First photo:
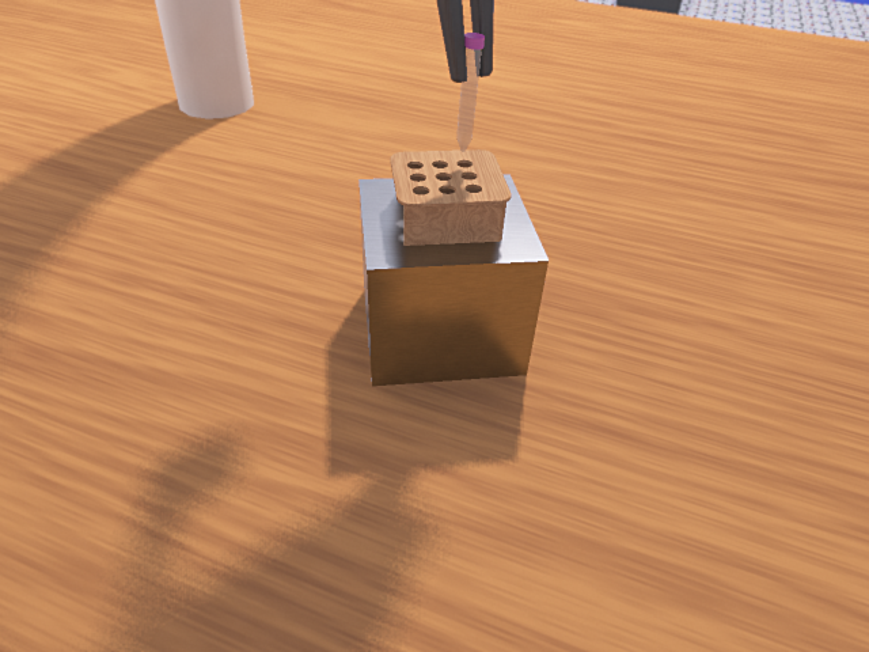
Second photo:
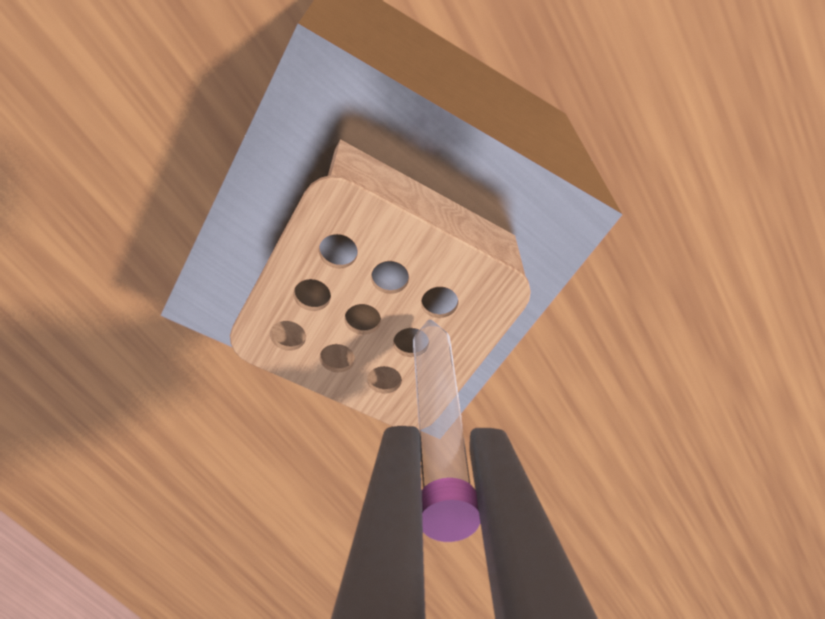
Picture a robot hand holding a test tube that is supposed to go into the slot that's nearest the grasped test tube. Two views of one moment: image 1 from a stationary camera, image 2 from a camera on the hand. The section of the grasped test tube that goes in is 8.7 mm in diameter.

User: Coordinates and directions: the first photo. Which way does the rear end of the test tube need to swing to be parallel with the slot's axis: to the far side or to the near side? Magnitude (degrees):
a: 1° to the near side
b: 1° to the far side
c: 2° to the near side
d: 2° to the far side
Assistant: c

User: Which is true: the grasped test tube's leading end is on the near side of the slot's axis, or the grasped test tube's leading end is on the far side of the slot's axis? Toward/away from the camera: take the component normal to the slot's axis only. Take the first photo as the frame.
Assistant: near side

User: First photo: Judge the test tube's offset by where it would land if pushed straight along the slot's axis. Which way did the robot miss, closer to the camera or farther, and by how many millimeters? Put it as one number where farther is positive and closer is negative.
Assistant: -2.2 mm

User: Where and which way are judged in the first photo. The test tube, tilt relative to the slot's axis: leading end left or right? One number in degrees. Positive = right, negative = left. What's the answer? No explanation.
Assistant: -2
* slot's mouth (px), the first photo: (464, 163)
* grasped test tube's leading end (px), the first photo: (462, 151)
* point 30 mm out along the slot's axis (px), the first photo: (468, 112)
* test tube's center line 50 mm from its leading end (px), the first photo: (472, 58)
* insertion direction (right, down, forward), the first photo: [-0.04, 0.74, 0.67]
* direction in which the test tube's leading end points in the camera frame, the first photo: [-0.06, 0.76, 0.65]
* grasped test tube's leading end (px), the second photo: (429, 323)
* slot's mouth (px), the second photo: (439, 302)
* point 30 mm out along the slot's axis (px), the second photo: (443, 376)
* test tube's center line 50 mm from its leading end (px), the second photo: (445, 474)
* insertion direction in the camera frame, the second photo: [0.00, -0.54, 0.84]
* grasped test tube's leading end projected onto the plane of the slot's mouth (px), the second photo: (429, 304)
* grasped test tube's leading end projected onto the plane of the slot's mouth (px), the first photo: (462, 165)

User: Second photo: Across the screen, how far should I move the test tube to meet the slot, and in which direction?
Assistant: 2.6 mm to the right

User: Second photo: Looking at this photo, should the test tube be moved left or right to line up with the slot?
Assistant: It should be moved right.
